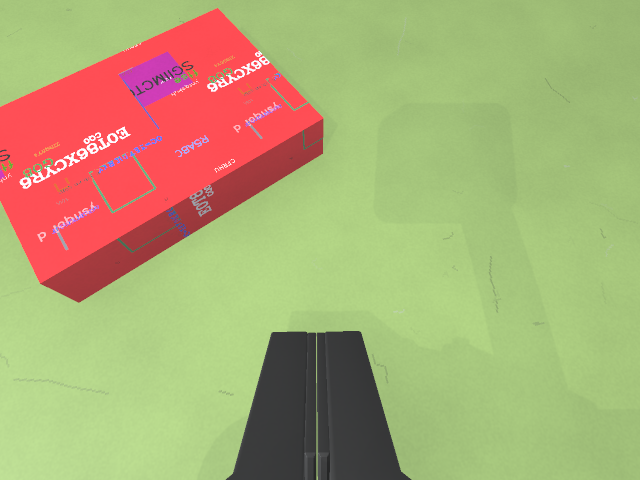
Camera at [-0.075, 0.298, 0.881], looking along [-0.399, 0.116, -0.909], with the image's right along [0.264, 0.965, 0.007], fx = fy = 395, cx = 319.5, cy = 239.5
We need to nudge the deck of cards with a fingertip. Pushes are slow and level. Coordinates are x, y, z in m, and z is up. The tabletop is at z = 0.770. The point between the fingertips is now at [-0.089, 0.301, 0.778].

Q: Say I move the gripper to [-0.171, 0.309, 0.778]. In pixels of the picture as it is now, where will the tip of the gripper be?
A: [274, 111]

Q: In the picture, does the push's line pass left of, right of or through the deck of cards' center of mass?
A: Right of it

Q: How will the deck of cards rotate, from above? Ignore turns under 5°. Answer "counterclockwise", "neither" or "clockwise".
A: counterclockwise
